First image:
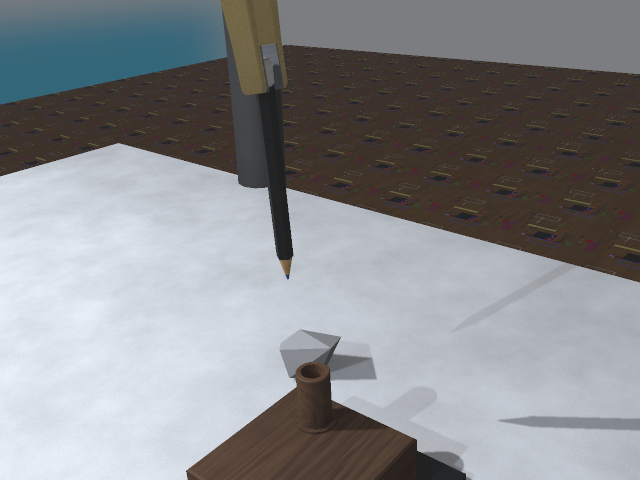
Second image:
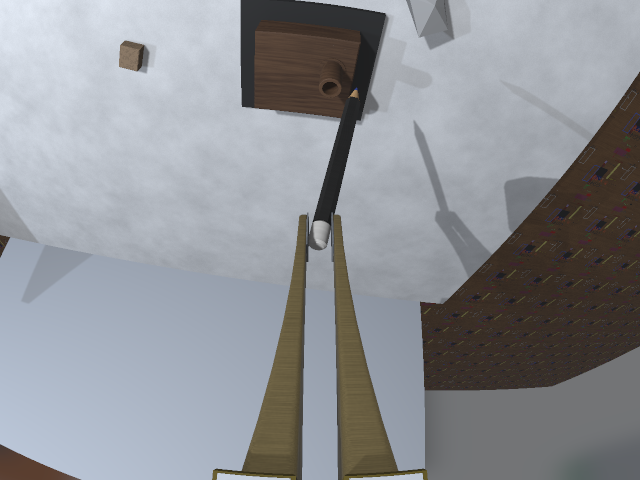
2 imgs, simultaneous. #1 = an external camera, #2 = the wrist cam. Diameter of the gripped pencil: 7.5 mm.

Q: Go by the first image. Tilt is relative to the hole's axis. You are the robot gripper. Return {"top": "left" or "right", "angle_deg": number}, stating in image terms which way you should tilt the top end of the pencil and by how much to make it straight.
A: {"top": "right", "angle_deg": 2}

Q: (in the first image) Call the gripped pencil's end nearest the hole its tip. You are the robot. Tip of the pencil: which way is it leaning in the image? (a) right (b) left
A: a

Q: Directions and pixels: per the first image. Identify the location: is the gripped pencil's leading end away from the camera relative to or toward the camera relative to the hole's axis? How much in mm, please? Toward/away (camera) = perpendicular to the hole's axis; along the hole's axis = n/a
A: 25 mm away

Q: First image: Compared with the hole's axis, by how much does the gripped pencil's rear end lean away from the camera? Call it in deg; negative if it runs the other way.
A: -9

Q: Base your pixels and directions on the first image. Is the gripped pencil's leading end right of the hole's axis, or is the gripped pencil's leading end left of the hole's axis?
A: Left

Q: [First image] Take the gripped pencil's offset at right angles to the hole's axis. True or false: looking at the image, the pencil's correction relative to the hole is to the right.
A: True
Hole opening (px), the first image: (312, 371)
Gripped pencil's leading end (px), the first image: (287, 279)
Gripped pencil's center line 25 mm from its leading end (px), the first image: (282, 231)
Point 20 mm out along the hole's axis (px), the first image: (309, 331)
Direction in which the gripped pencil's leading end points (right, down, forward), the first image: [0.07, 0.83, 0.56]
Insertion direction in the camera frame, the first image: [0.05, 0.91, 0.41]
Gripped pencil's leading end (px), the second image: (356, 88)
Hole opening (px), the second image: (330, 88)
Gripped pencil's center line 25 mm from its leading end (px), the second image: (349, 116)
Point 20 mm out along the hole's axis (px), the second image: (328, 105)
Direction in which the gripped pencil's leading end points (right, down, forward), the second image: [0.21, -0.84, 0.49]
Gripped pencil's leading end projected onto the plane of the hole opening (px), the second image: (356, 61)
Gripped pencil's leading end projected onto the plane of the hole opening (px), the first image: (293, 341)

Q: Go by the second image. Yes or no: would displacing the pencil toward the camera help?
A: No

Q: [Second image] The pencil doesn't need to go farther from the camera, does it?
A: Yes, it does.
